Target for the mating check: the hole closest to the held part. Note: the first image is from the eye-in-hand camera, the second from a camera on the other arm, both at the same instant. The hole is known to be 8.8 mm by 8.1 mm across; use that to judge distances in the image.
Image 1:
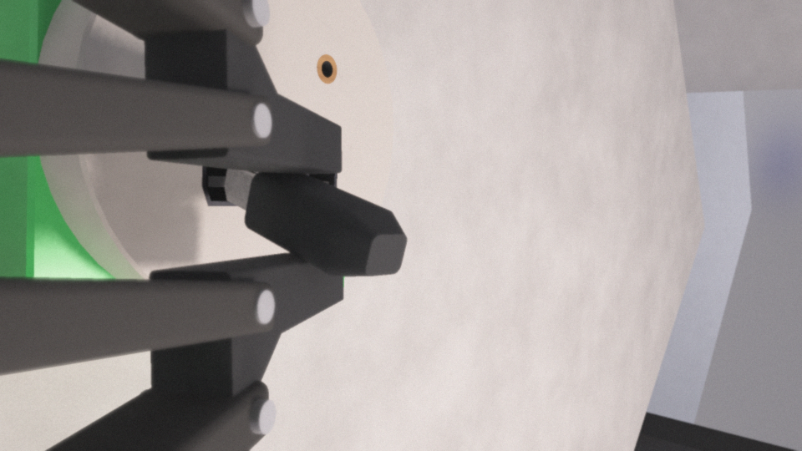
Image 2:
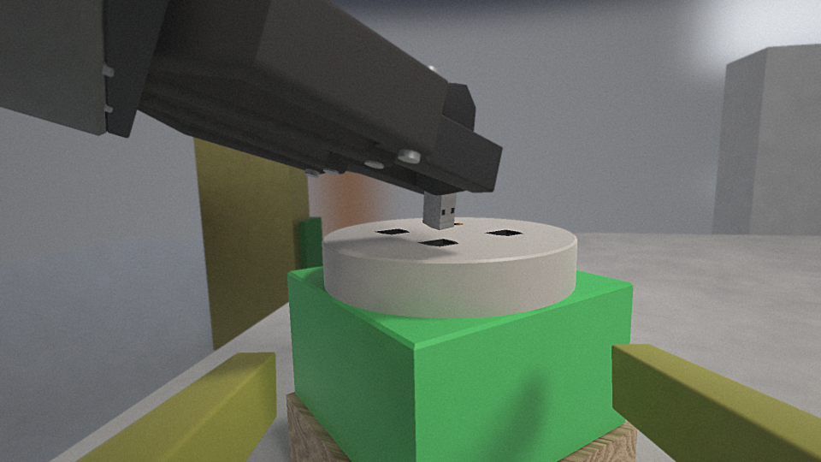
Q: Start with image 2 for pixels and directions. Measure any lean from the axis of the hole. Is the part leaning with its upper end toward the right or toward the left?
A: Its upper end is leaning toward the right.

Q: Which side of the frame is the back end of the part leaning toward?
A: Right

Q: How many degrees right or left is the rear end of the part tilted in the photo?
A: 4° right.

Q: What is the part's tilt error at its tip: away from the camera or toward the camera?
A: The tip is off by 13° away from the camera.
